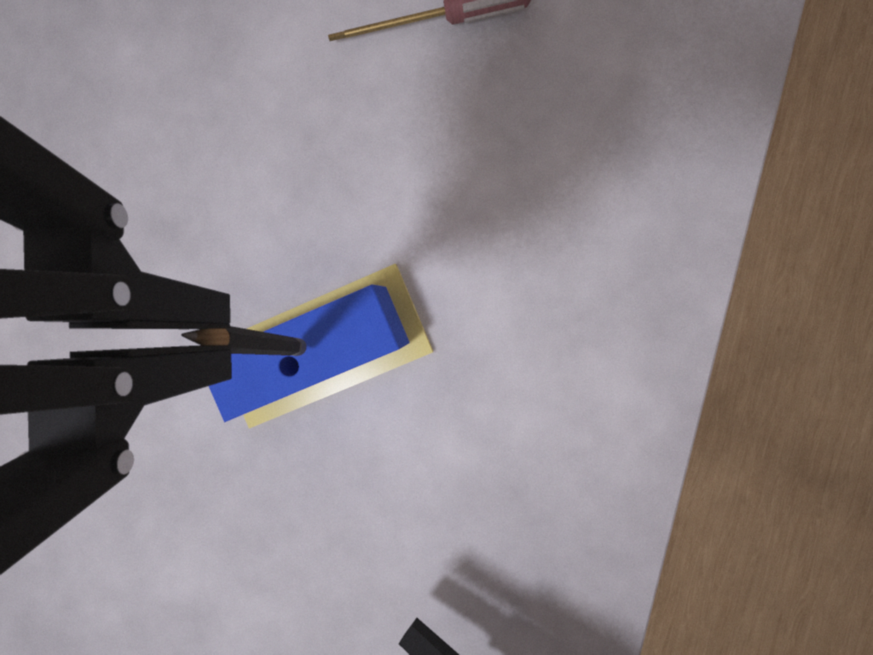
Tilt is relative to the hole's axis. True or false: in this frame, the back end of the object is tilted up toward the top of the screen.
True
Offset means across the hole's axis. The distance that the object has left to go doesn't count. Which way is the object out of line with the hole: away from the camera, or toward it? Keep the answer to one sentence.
It is out of line toward the camera.
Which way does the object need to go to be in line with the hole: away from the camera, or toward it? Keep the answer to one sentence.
It needs to go away from the camera.
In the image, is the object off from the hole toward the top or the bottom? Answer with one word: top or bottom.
top
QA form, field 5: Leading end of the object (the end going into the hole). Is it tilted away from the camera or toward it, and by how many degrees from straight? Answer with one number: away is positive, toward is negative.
8°
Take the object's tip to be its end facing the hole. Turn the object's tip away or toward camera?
toward
